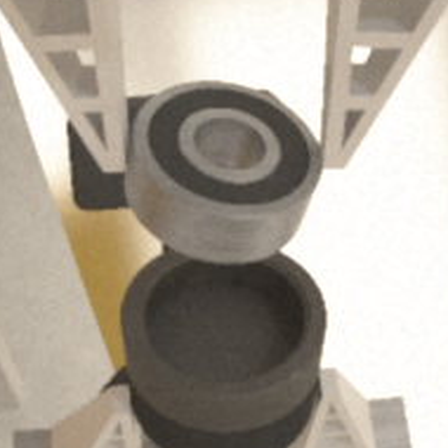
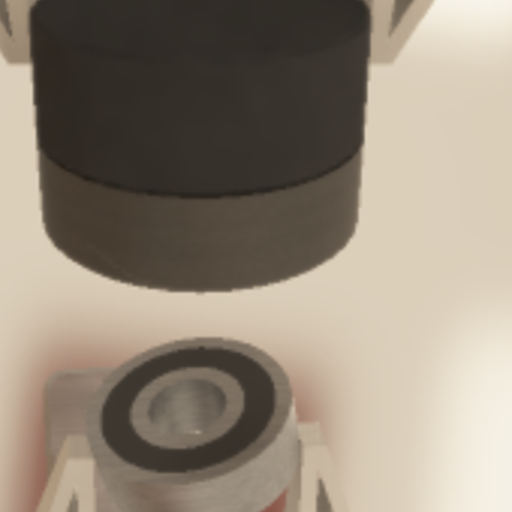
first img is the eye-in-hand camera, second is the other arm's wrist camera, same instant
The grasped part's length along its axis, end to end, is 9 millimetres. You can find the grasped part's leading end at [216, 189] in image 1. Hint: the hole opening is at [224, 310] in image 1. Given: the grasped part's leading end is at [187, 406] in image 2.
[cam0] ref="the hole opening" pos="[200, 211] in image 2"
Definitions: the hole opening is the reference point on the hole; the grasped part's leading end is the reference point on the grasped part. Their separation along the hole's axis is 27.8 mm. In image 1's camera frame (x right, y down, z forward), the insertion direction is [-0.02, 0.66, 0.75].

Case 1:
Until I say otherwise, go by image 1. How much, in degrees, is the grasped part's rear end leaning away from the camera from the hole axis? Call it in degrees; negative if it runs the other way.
-4

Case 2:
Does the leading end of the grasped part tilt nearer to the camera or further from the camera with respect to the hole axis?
further

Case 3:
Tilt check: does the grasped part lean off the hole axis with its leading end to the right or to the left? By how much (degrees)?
11 degrees left

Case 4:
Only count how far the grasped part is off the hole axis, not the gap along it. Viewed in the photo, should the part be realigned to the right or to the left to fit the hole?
Right

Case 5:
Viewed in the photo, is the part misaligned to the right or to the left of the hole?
Left
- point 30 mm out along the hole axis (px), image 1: [227, 174]
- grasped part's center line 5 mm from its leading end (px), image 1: [223, 165]
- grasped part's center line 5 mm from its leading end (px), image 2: [194, 434]
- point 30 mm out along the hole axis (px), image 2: [200, 423]
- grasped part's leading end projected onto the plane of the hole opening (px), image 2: [185, 208]
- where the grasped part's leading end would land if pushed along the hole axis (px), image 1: [215, 313]

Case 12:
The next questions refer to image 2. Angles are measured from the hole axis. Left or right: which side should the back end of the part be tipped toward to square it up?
Left

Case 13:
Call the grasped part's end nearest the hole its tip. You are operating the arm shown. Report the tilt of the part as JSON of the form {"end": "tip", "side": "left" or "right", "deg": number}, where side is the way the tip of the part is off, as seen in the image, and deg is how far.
{"end": "tip", "side": "left", "deg": 10}
